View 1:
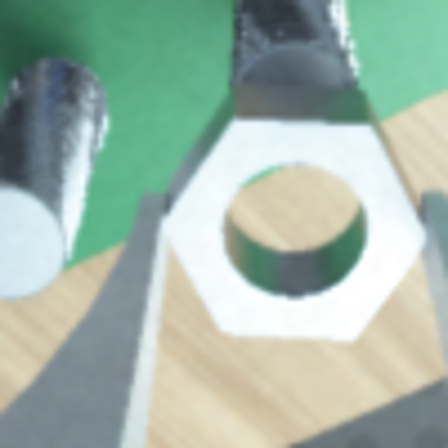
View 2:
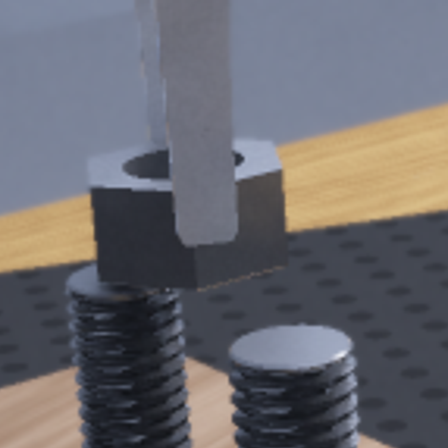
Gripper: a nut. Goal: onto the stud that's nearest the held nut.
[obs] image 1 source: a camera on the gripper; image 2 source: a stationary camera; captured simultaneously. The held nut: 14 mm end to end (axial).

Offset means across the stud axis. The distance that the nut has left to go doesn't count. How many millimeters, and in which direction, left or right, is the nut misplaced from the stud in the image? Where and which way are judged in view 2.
9.6 mm, right
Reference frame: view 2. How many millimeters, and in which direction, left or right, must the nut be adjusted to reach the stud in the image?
9.6 mm, left
